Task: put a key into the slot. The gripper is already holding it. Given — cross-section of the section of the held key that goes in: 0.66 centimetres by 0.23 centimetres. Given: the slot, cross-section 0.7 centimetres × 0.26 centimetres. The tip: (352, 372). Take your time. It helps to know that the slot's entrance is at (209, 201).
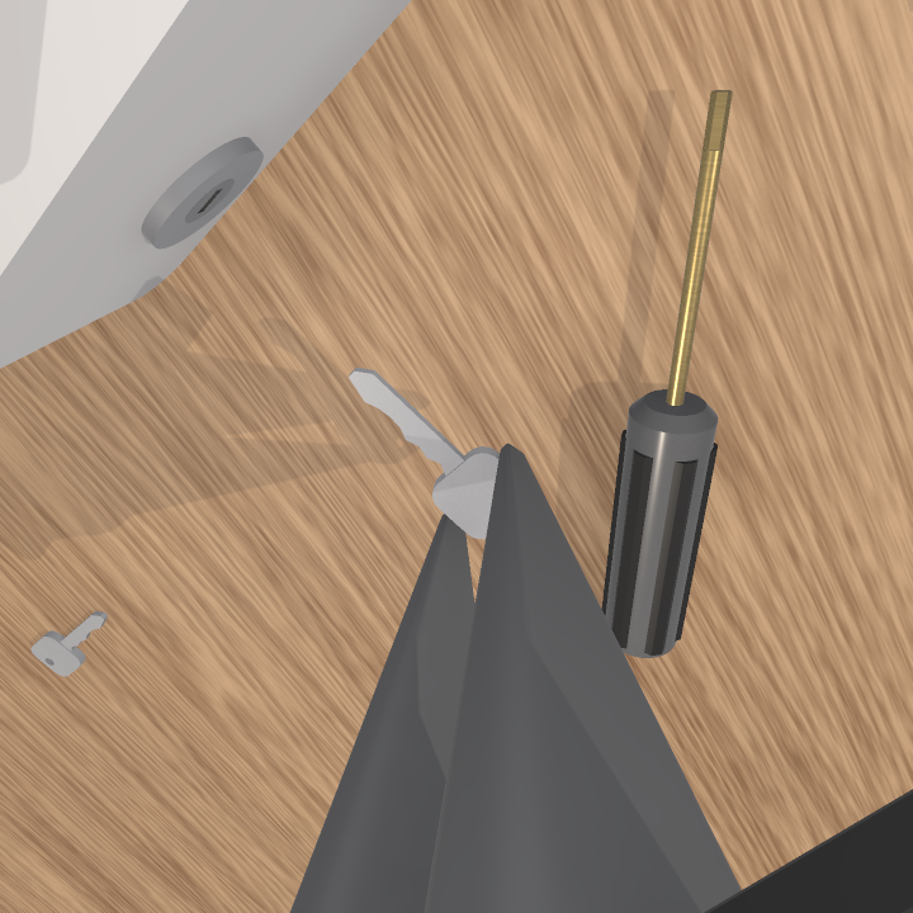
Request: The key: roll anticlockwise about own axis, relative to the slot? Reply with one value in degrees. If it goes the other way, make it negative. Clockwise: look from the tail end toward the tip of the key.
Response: -9
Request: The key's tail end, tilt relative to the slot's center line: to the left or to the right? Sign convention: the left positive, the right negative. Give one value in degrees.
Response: -5
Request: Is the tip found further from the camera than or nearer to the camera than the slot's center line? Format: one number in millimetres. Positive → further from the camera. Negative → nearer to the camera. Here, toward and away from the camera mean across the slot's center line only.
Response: -1.5
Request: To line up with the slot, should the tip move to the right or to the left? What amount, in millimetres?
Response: right, 1.8 mm
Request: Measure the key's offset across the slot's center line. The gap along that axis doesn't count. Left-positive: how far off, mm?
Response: 1.8 mm
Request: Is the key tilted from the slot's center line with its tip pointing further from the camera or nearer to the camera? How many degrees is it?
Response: nearer, 2°
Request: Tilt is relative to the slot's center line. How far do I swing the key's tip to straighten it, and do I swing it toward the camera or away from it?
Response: 2°, away from the camera
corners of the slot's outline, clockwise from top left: (216, 190), (223, 188), (203, 211), (196, 213)
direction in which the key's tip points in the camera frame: [-0.70, -0.66, -0.29]
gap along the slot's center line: 42.9 mm
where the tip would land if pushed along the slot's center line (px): (201, 205)
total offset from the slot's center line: 2.4 mm
